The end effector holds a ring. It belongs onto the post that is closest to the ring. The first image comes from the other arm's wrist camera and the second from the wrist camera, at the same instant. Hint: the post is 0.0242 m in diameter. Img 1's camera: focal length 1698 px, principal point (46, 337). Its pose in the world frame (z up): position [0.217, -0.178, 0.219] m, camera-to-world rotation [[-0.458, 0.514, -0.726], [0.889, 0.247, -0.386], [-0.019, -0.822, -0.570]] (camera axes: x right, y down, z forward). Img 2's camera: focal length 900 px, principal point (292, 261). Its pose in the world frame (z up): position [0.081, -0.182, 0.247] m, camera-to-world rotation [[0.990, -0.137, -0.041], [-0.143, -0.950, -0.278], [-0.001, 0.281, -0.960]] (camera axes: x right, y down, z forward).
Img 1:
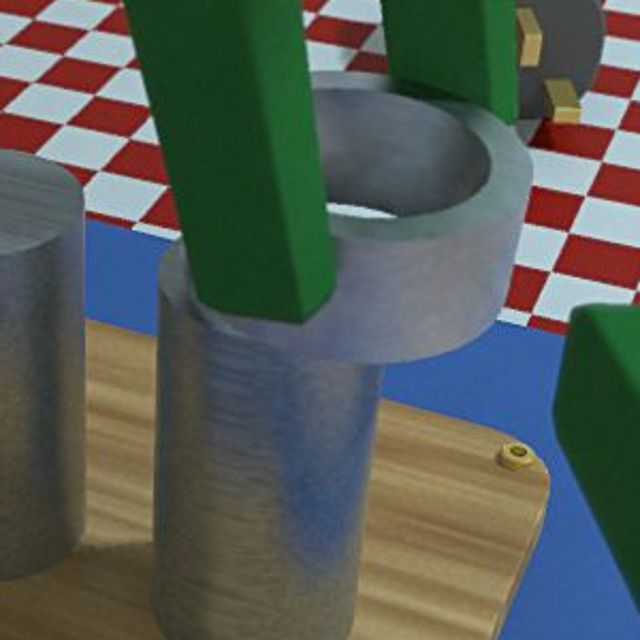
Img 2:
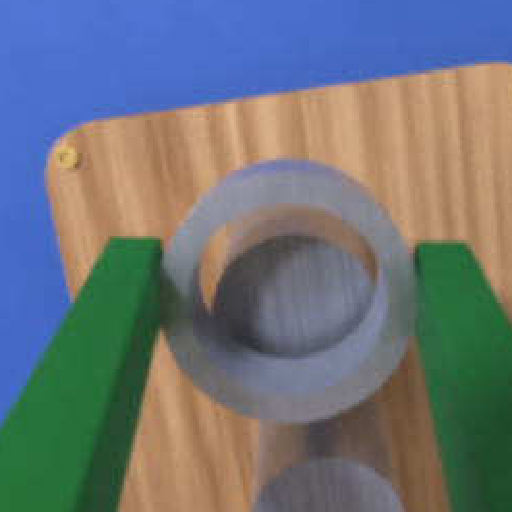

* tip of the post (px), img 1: (274, 273)
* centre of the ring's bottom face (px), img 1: (341, 268)
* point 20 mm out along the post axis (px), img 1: (286, 99)
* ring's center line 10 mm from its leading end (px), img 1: (354, 183)
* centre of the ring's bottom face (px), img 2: (288, 274)
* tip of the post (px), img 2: (294, 315)
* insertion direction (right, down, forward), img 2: [0.00, -0.28, 0.96]
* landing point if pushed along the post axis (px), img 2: (288, 269)
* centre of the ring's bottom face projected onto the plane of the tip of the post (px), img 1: (339, 290)

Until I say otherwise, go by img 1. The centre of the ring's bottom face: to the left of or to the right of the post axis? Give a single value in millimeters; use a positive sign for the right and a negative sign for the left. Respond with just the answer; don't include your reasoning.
7

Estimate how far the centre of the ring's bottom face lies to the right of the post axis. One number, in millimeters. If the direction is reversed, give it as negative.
7

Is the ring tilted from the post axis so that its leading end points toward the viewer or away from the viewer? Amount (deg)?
away, 1°

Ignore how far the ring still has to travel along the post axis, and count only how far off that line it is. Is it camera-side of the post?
Yes.

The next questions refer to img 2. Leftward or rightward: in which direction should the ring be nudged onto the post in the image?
Rightward

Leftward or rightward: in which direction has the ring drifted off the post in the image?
Leftward
